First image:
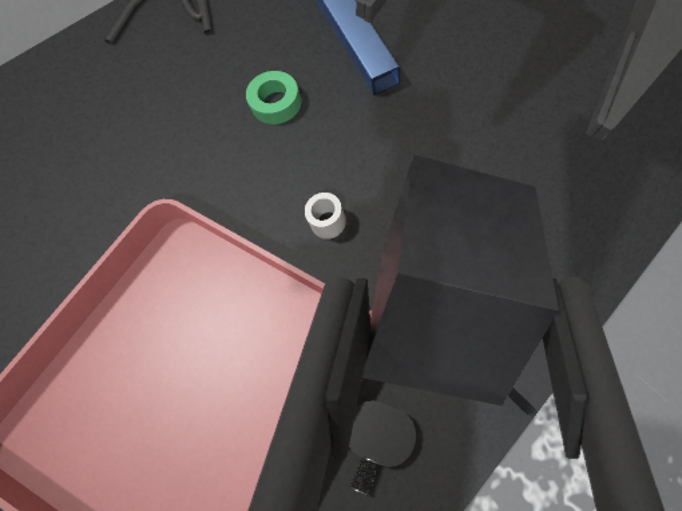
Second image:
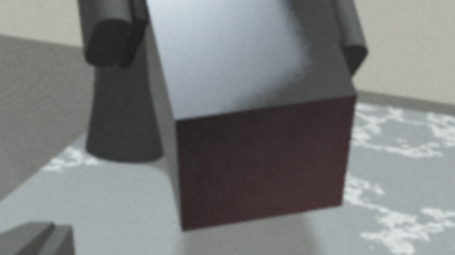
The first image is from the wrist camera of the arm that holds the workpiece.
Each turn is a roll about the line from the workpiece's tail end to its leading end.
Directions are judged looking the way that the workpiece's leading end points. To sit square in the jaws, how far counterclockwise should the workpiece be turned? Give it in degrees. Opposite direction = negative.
17.5

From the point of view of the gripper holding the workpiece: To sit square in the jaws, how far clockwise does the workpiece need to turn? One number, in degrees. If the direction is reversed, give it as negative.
-17.5
